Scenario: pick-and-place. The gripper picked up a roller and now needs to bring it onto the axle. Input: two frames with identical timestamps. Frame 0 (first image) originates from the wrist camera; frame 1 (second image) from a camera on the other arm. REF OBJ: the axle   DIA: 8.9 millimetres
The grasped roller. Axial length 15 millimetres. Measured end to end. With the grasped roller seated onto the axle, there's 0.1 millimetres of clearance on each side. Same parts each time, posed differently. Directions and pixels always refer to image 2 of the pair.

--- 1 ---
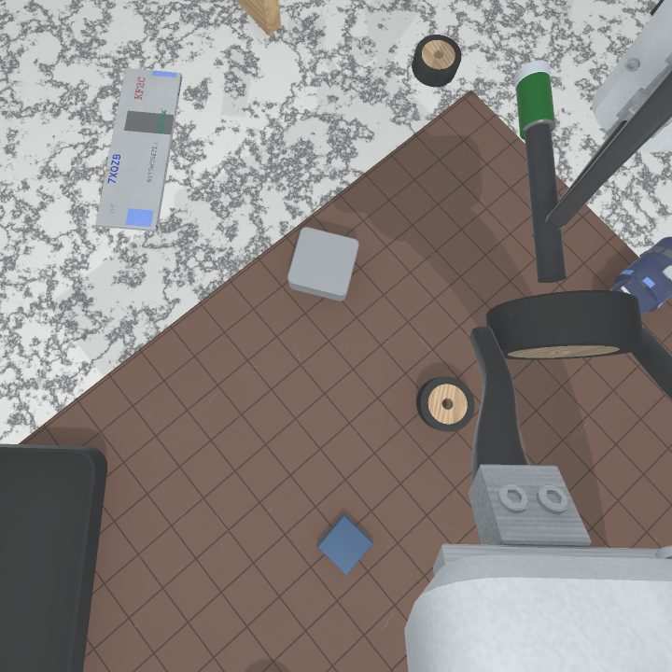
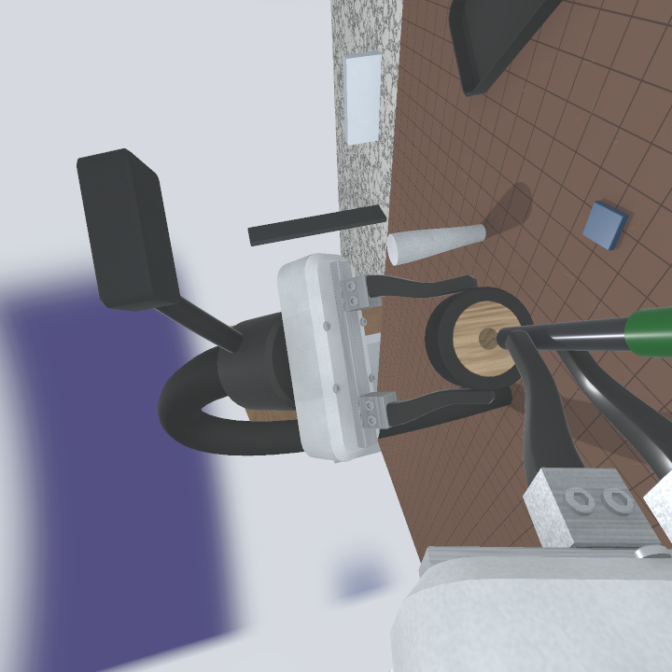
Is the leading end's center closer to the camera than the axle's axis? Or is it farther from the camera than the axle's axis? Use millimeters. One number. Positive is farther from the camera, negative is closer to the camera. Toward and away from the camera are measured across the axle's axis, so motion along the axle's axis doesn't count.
-1.5
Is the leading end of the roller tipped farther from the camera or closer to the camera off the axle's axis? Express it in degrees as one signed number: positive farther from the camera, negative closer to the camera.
0.0
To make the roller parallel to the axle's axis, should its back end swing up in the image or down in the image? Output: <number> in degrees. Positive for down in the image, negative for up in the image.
0.0
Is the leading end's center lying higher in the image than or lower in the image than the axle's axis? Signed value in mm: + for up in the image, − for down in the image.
0.2
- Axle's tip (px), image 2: [507, 338]

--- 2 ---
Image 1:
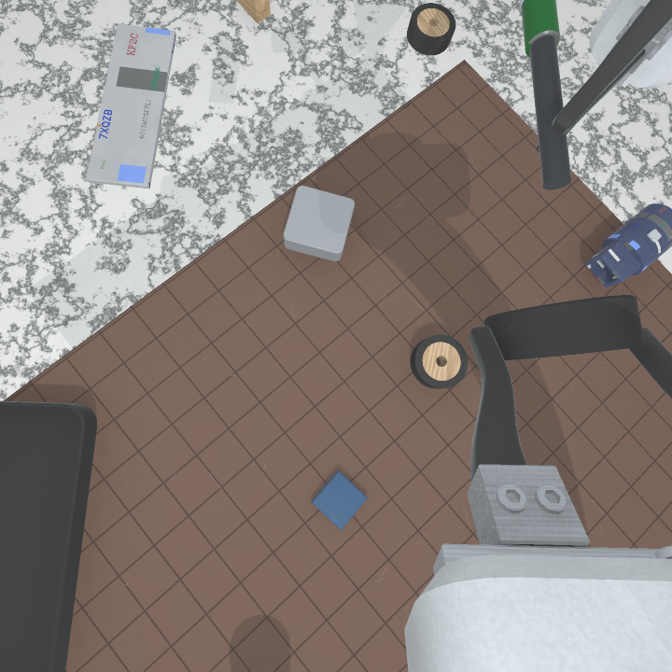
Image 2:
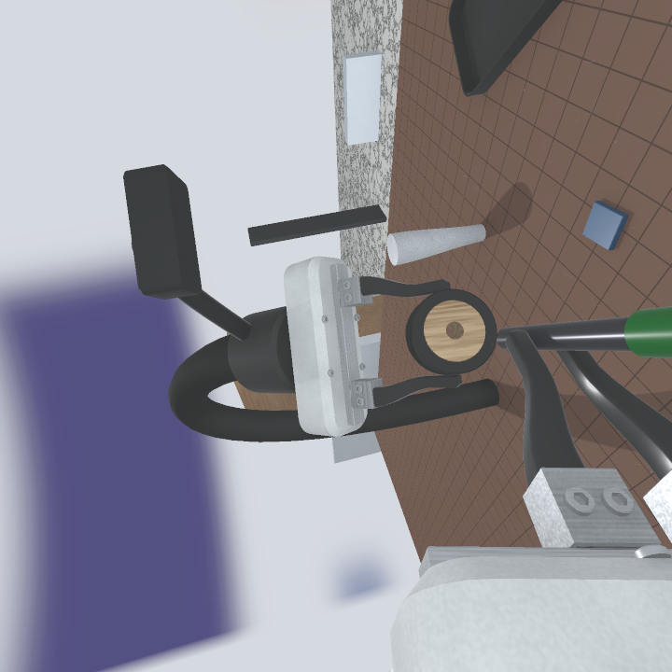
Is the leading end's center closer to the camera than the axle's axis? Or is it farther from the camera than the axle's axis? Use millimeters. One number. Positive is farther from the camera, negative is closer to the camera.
0.5
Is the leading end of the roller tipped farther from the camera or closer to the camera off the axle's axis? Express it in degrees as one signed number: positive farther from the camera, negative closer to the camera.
-6.2
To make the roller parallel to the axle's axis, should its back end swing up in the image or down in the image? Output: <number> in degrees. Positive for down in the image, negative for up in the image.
-6.7
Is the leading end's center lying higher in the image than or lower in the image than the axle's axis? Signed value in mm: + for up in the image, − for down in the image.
5.1
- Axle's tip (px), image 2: [507, 338]
